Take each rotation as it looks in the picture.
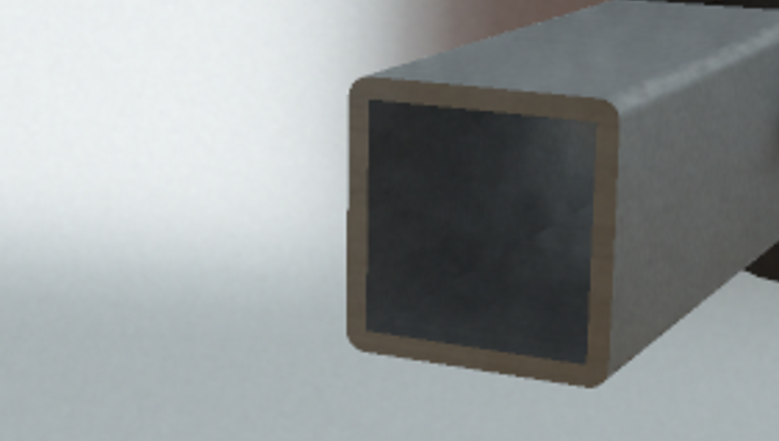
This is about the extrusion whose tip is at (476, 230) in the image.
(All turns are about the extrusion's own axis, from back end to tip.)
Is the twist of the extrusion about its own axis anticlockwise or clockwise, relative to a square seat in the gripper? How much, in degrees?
clockwise, 7°
